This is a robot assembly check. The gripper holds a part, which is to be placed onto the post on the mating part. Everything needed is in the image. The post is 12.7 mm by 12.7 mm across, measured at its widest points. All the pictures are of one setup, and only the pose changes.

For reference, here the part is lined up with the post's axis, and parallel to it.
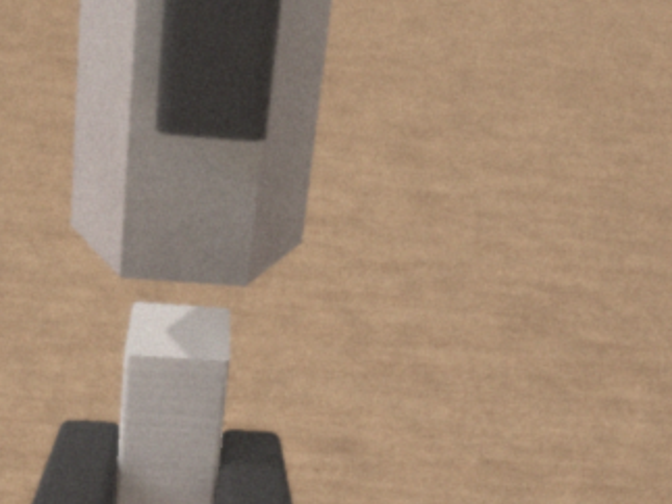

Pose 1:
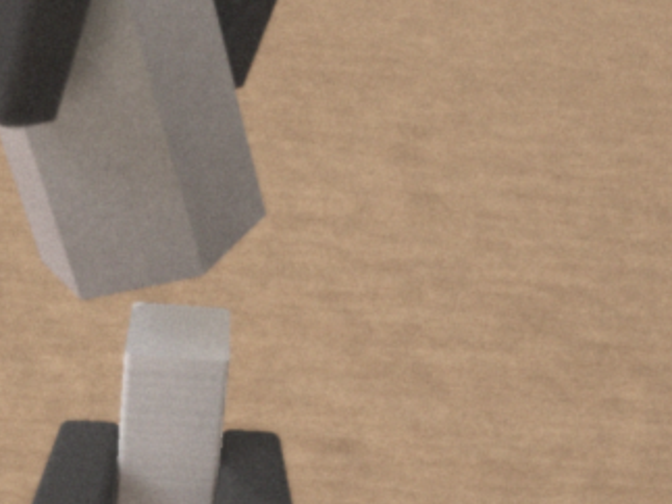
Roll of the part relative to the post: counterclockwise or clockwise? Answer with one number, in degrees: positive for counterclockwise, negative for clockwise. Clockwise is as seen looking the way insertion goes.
-2
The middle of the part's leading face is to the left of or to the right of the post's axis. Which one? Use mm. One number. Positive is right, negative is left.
-4
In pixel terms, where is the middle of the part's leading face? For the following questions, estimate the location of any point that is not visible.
(154, 240)
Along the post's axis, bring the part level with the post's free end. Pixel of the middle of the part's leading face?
(147, 329)
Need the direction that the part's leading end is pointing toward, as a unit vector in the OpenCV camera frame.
[0.22, 0.91, 0.34]

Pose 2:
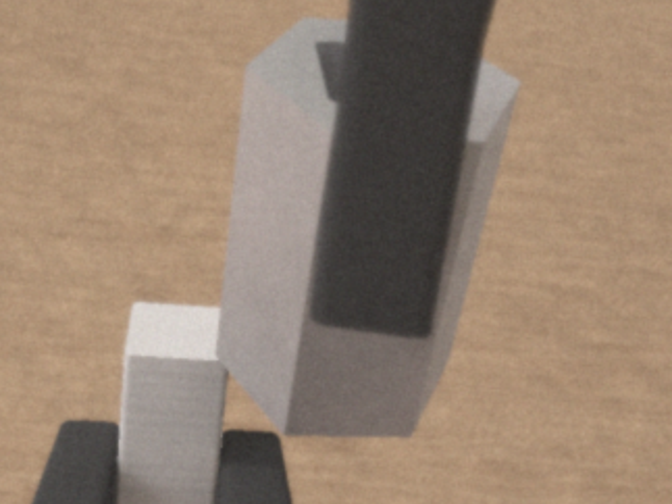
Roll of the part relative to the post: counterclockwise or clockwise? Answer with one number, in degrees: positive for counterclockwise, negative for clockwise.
3
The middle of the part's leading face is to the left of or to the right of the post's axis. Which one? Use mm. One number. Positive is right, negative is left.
19
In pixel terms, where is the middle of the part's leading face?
(333, 360)
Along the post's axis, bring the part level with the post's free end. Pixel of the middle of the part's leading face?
(330, 378)
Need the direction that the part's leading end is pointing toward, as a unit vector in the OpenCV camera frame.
[-0.11, 0.85, 0.51]

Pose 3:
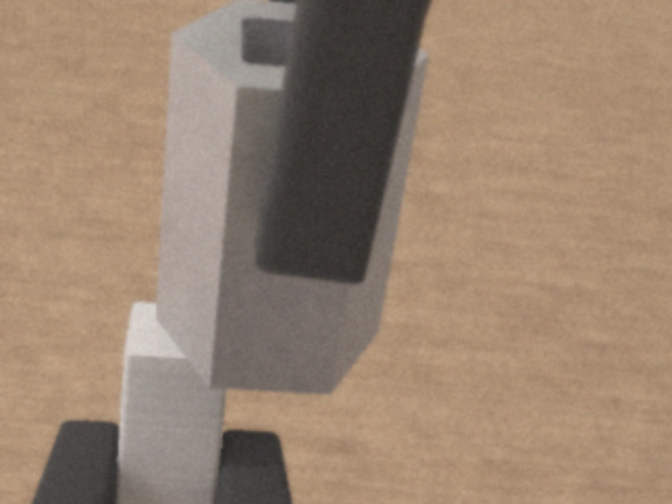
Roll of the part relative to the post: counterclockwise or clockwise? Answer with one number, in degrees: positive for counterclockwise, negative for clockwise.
0
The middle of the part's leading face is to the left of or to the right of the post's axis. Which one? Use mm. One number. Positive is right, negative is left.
11
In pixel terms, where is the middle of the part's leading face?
(267, 326)
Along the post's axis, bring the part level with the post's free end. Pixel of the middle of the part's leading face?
(266, 339)
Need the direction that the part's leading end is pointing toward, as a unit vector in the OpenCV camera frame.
[-0.10, 0.88, 0.46]

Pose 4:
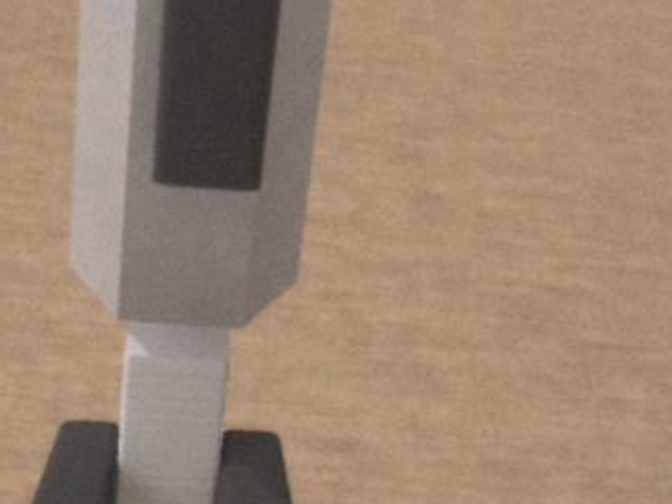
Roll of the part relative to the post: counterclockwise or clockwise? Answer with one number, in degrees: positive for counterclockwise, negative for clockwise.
0
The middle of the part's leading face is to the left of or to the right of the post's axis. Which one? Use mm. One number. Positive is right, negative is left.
0
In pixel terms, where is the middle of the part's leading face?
(184, 275)
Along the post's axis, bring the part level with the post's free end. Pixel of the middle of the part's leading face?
(179, 330)
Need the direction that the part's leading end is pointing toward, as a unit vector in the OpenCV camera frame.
[-0.10, 0.94, 0.33]

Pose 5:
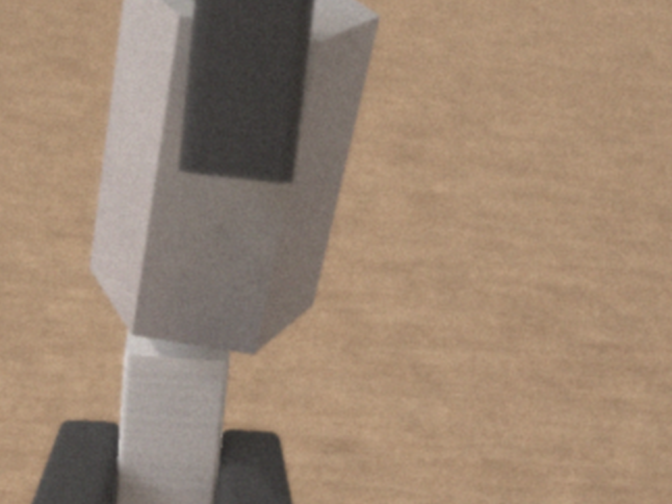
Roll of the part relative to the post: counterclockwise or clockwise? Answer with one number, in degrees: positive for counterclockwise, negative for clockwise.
-3
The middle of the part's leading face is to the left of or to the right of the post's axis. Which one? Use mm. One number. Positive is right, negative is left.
2
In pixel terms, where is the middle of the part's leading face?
(202, 288)
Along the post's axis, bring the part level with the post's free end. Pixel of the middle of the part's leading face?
(198, 331)
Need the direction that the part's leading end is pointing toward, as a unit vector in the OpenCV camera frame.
[-0.18, 0.90, 0.40]

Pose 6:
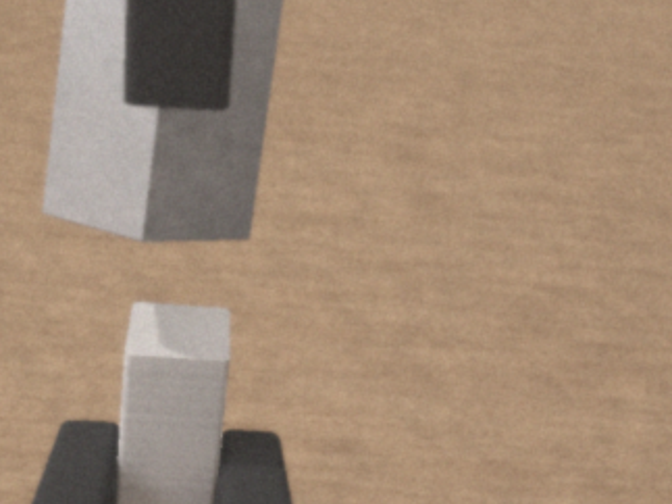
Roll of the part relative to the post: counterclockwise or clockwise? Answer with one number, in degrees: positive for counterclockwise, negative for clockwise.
29
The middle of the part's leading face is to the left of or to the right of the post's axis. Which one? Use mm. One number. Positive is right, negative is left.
-5
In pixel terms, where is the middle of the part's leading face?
(151, 214)
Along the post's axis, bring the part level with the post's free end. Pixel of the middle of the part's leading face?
(144, 315)
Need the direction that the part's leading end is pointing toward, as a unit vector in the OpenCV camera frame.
[-0.14, 0.98, 0.14]

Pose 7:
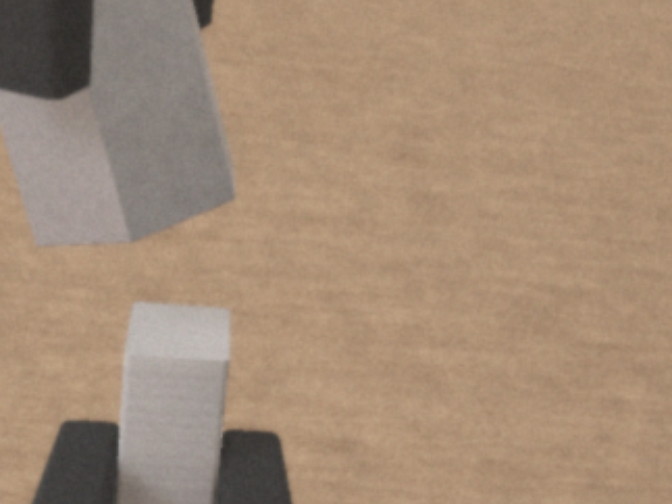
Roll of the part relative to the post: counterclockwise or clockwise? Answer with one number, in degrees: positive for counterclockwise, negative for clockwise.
-29
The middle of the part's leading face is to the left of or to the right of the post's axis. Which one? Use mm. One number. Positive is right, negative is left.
-6
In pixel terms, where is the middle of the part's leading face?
(140, 206)
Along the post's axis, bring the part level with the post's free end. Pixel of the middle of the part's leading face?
(134, 306)
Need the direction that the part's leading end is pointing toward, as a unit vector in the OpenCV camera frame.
[0.23, 0.95, 0.23]
